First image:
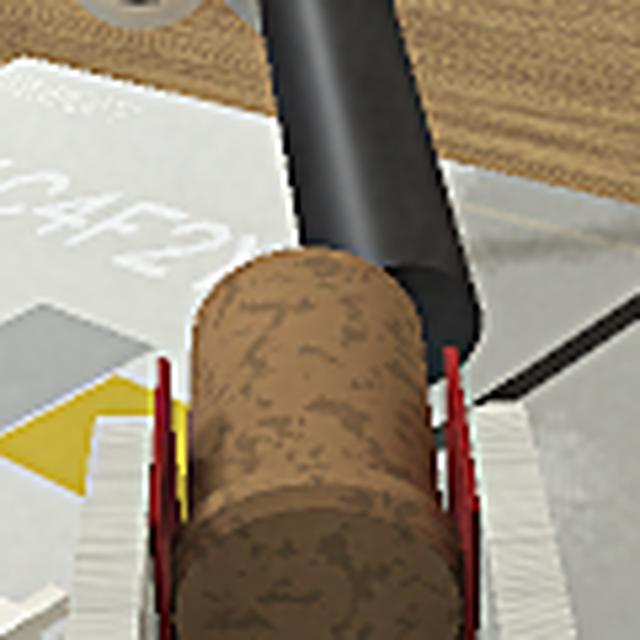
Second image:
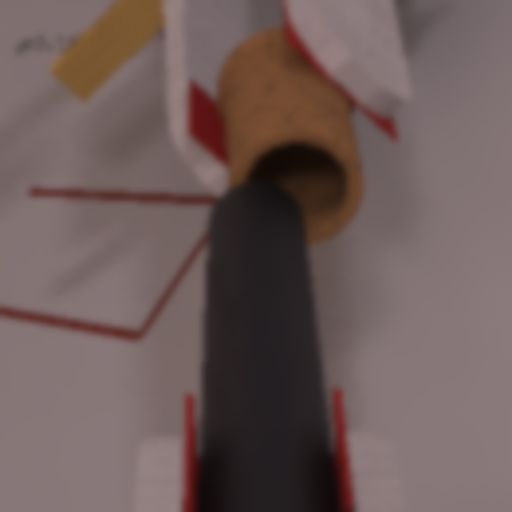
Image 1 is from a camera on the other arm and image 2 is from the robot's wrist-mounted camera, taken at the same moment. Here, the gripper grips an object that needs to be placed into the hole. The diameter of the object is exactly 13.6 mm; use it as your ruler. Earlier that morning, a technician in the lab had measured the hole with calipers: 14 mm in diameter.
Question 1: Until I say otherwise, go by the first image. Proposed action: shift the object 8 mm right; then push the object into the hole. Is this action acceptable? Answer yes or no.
No. That move goes the wrong way. Swing the object's tail end 5 degrees right and 6 degrees away from the camera, pivoting on its tip. Shift the object 8 mm left. Then push it straight in.
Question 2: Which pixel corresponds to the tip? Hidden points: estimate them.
(400, 330)
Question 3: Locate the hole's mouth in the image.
(306, 342)
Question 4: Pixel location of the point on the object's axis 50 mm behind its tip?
(327, 15)
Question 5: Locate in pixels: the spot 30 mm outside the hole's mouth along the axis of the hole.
(299, 163)
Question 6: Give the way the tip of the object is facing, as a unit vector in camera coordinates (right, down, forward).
[0.14, 0.48, -0.87]
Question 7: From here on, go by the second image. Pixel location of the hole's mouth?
(296, 189)
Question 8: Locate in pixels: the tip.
(256, 227)
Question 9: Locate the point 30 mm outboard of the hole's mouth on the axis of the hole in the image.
(309, 305)
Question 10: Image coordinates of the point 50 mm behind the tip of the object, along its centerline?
(263, 394)
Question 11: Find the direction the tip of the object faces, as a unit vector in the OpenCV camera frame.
[-0.08, -0.32, 0.95]
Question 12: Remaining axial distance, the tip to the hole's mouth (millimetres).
1 mm
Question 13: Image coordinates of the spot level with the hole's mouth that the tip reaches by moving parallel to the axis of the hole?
(256, 223)
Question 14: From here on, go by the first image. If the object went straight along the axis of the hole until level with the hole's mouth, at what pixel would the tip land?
(401, 337)
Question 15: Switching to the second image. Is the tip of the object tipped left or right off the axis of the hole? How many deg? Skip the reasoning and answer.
0 degrees
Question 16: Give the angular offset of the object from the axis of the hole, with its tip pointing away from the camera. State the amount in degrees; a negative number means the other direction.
8
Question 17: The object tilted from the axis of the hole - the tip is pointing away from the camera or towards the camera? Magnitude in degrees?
Away, 8 degrees
